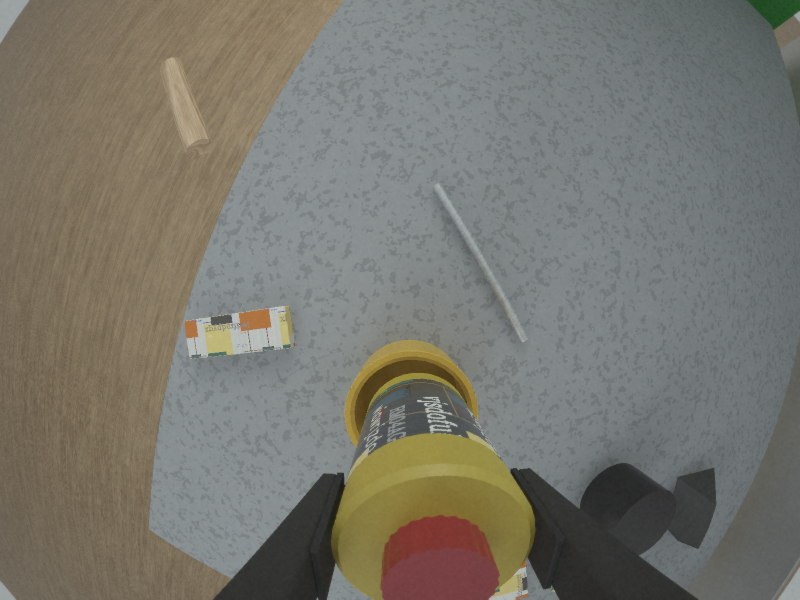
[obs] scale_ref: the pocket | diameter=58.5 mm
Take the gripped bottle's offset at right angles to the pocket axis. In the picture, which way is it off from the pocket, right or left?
right
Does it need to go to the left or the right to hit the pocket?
left
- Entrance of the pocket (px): (411, 416)
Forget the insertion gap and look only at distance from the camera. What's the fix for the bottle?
Move it toward the camera.
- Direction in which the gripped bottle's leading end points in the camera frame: [0.00, 0.00, 1.00]
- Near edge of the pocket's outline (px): (405, 360)
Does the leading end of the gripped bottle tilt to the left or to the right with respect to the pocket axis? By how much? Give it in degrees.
Left, 0.2 deg
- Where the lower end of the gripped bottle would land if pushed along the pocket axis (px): (417, 420)
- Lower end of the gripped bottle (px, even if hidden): (417, 420)
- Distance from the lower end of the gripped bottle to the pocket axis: 3 mm
